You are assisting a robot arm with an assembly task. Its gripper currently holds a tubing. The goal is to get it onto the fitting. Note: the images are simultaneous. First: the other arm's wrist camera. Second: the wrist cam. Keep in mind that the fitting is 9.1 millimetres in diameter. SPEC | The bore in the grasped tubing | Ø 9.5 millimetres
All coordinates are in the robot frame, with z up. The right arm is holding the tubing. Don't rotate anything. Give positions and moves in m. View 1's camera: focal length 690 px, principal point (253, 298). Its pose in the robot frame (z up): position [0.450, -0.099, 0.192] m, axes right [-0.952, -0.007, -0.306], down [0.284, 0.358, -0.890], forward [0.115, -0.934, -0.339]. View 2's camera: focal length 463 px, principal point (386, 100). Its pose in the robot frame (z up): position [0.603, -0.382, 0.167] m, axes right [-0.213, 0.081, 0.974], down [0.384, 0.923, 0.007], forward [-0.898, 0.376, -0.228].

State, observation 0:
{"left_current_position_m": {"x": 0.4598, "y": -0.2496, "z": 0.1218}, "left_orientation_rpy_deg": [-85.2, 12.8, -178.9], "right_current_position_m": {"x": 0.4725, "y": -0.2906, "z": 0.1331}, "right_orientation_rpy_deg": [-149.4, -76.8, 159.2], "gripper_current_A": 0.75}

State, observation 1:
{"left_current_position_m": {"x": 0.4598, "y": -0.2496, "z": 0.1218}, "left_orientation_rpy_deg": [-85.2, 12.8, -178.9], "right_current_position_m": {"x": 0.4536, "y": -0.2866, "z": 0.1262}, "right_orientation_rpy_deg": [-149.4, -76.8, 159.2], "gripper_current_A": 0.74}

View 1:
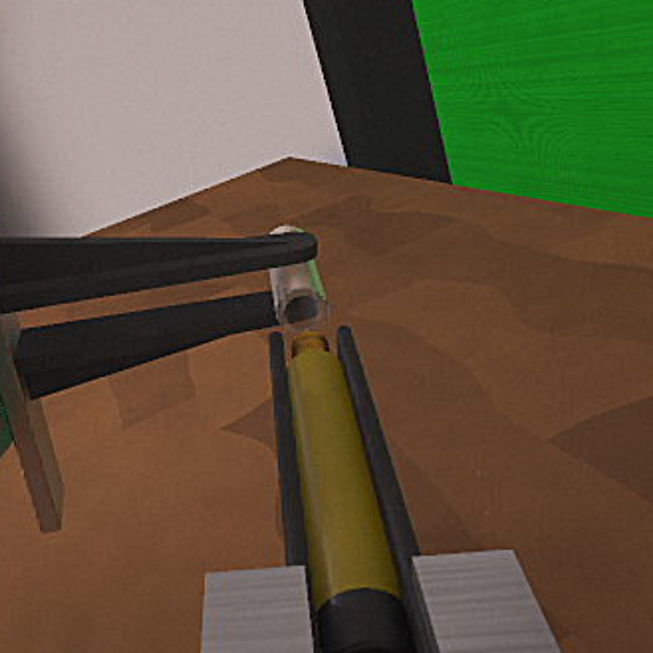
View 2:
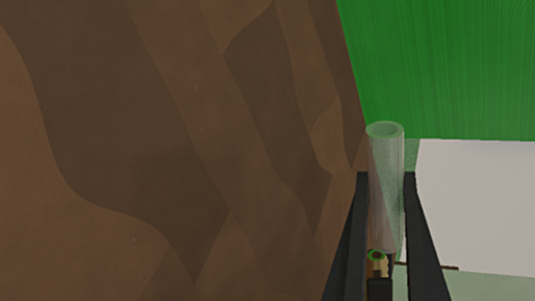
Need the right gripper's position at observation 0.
{"x": 0.4725, "y": -0.2906, "z": 0.1331}

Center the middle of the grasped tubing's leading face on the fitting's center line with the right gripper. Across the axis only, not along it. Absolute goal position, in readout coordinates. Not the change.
{"x": 0.4539, "y": -0.2870, "z": 0.1218}
